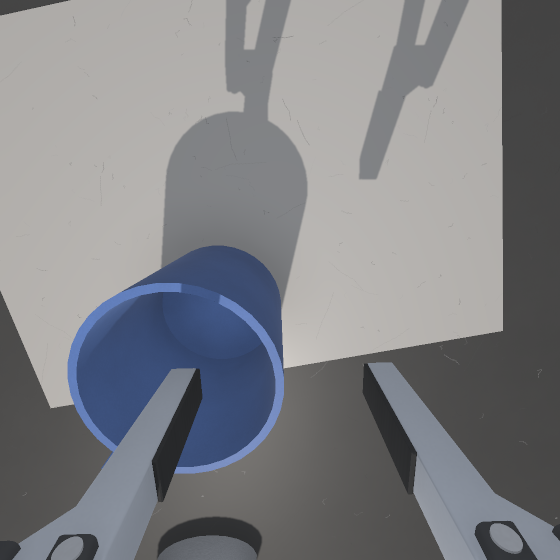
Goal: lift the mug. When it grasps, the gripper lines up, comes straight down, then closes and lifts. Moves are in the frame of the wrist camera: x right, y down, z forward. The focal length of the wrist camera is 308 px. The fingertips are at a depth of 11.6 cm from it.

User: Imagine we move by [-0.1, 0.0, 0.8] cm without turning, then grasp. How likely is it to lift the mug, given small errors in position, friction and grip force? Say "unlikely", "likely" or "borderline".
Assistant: borderline
